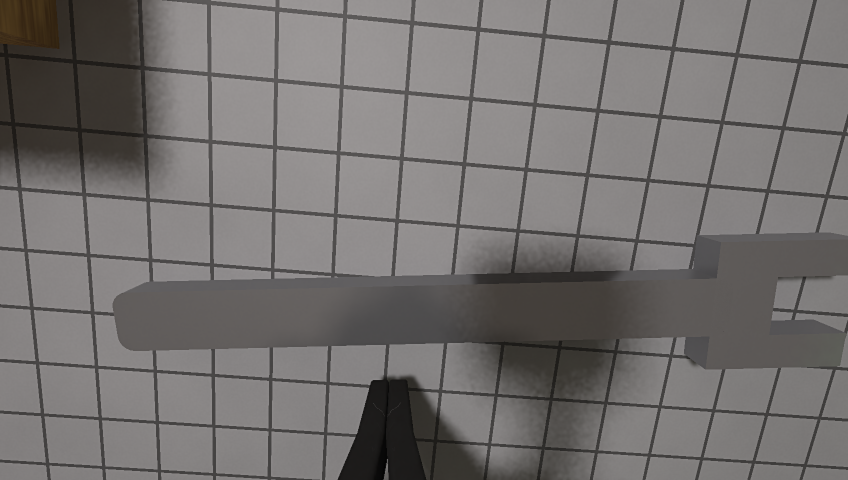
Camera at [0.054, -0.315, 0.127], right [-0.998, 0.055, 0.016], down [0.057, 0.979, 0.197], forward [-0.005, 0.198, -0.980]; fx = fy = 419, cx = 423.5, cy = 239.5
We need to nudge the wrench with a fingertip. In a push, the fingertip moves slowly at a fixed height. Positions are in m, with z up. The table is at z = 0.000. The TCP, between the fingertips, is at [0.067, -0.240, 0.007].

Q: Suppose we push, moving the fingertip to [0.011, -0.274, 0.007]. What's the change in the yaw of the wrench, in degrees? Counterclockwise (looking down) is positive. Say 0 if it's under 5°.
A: 0
